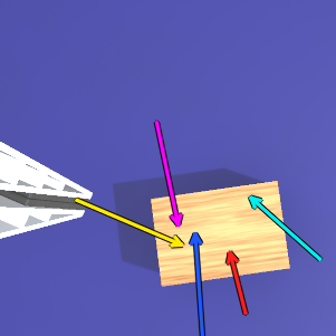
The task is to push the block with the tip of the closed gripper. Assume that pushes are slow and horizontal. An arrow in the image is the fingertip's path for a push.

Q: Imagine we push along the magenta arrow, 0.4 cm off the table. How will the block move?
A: It slides, and turns counterclockwise by about 30° (seen from above).
